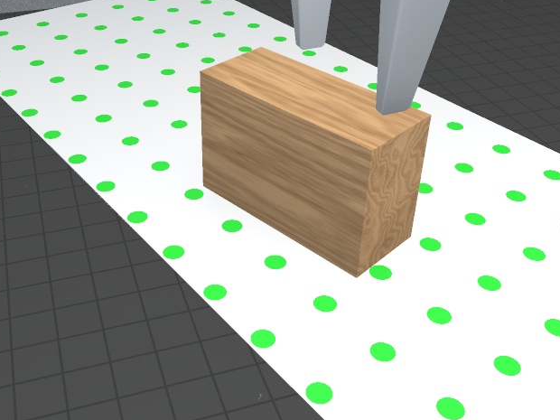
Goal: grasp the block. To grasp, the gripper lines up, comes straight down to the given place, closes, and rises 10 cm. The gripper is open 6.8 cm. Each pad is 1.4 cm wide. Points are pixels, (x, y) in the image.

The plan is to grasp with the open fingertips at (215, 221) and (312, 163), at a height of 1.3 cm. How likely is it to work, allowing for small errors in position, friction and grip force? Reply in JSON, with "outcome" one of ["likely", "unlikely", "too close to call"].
{"outcome": "too close to call"}
